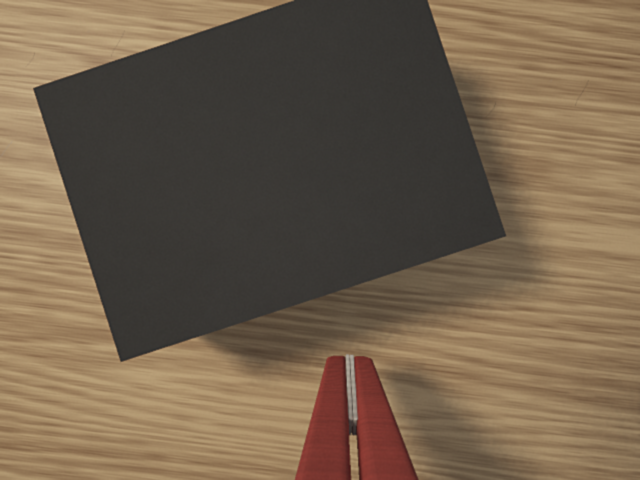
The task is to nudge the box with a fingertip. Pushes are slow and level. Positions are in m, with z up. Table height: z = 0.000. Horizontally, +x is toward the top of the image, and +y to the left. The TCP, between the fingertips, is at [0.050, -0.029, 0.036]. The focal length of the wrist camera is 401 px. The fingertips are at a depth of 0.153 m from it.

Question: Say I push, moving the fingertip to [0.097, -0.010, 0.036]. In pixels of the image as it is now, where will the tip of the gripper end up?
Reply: [301, 237]

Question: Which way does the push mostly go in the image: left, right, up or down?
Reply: up

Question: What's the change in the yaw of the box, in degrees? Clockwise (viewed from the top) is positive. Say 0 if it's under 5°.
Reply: 0

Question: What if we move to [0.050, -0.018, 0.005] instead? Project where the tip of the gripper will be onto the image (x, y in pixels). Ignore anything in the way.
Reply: [322, 342]
